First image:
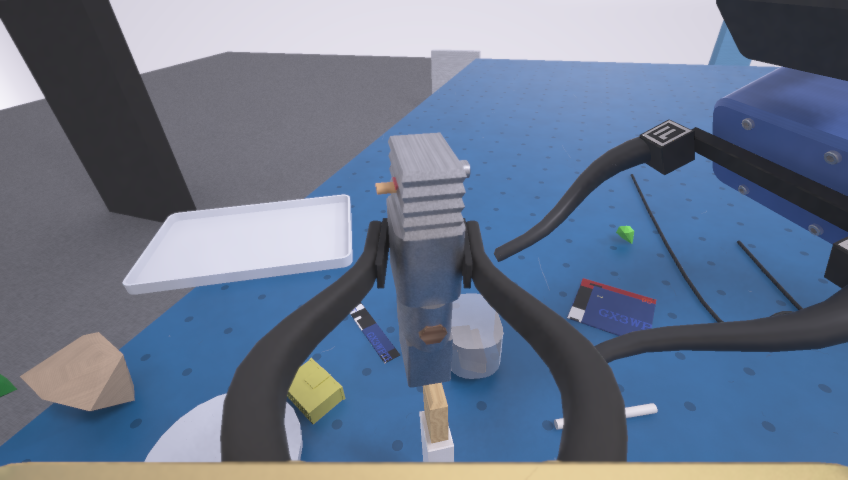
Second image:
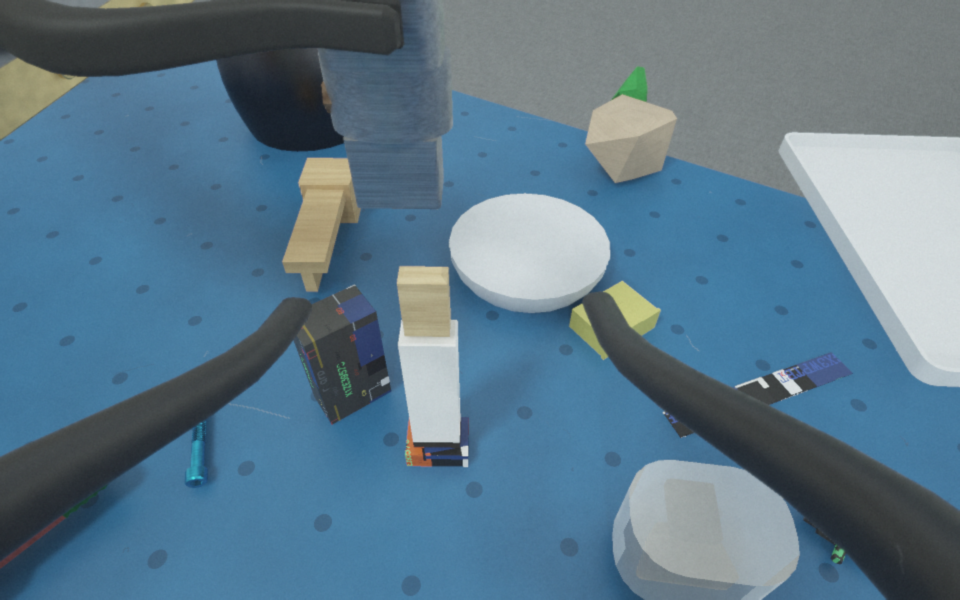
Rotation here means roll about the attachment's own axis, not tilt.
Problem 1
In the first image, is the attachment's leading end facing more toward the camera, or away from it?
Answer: away

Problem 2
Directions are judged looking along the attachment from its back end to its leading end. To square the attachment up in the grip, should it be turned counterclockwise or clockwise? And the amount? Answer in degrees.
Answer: clockwise, 11°
